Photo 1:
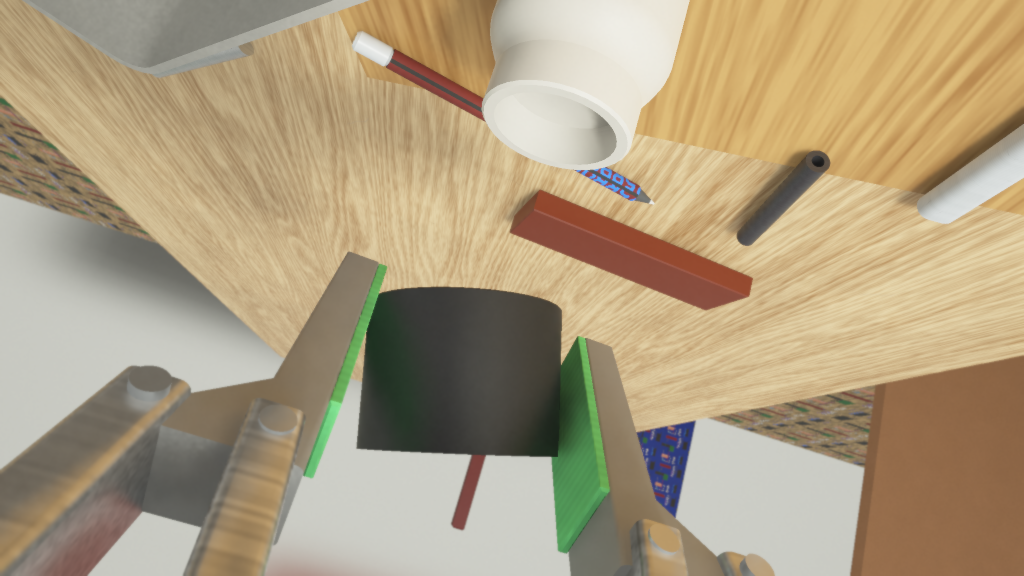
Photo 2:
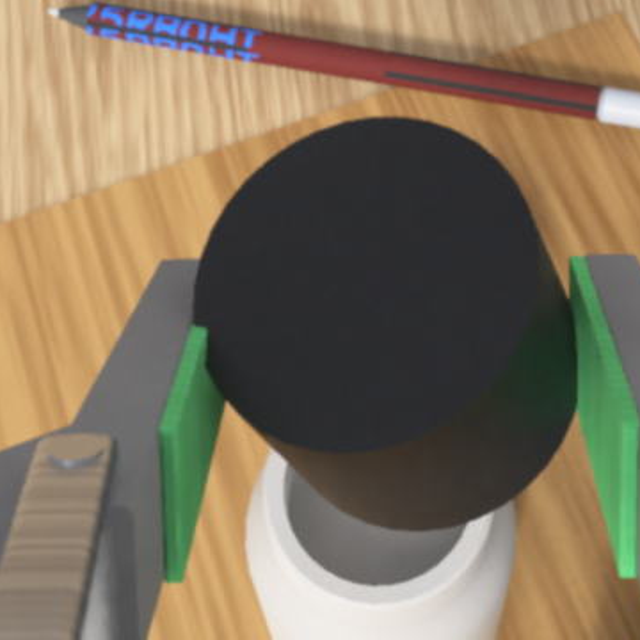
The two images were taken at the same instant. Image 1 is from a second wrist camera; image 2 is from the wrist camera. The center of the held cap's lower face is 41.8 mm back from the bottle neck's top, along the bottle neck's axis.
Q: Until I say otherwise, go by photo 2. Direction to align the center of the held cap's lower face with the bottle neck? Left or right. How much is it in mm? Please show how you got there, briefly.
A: Leading end at x=426, y=369, bottle neck at x=378, y=485
Gap along the axis ≈ 41.8 mm
Pushed straight on, it lands at x=423, y=478
Its miss has a component of 44.6 px right
Scale that way ≈ 7.24 px/mm
Offset = 44.6 / 7.24 = 6.2 mm
Answer: left, 6.2 mm
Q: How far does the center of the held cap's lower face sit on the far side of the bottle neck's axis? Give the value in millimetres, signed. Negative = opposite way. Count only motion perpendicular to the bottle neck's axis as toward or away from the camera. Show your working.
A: Photo 2: leading end at x=426, y=369, bottle neck at x=378, y=485
Photo 1: leading end at x=466, y=307, bottle neck at x=554, y=131
Let g be the gap along the axis, d the offset away from photo 2's camera, and s the offset to the right in photo 2
s ≈ 6.2 mm
In photo 2 it looks 12.3 mm out along the axis: 0.28 g + 0.96 d - 0.05 s = 12.3
In photo 1 it looks 36.1 mm out along the axis: 0.87 g + 0.49 d - 0.1 s = 36.1
Solving: g = 41.7 mm, d = 1.0 mm
Answer: 1.0
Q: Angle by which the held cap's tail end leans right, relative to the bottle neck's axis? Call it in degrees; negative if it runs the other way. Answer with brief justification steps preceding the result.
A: Leading end at x=426, y=369
20 mm back along its center line: x=380, y=300
If it were straight, that would be at x=428, y=300
The difference has a component of 48.5 px left
At about 9.54 px/mm, that's 48.5 / 9.54 = 5.1 mm
Its tail end leans asin(5.1 / 20) = 15° that way, so its leading end points right
Answer: -15
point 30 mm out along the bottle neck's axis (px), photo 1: x=514, y=261
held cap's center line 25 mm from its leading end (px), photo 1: x=458, y=441
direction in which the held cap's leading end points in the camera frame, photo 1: [0.04, -0.98, 0.22]
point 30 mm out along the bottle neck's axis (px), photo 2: x=375, y=411
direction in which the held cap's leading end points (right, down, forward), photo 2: [0.25, 0.57, 0.78]
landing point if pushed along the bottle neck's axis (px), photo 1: x=526, y=121
